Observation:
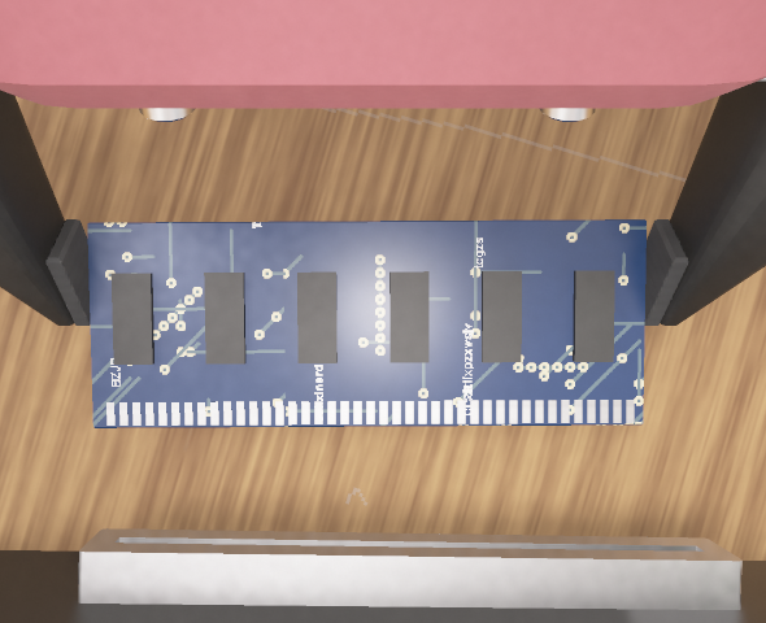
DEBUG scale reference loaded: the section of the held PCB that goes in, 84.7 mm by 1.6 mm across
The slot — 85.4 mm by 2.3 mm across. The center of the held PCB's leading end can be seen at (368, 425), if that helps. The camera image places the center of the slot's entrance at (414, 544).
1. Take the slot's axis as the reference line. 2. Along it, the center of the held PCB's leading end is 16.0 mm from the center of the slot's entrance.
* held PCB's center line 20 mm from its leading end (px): (367, 296)
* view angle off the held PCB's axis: 77°
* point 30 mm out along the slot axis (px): (421, 338)
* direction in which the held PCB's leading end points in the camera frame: [0.01, 1.00, 0.06]
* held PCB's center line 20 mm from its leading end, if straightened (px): (372, 297)
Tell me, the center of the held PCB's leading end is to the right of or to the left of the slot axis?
left
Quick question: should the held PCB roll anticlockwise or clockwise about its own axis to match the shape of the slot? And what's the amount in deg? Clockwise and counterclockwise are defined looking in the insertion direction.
anticlockwise, 3°
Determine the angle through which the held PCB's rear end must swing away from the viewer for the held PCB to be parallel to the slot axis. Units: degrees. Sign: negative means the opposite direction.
3
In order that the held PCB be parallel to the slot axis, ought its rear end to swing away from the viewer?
yes
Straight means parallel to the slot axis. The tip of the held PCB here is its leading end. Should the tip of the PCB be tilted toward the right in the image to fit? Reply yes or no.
no
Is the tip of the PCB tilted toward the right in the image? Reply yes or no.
yes
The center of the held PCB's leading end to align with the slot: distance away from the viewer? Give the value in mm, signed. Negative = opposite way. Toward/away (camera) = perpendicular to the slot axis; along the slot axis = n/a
-6.1
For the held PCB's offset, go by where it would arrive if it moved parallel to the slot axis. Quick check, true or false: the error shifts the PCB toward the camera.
False
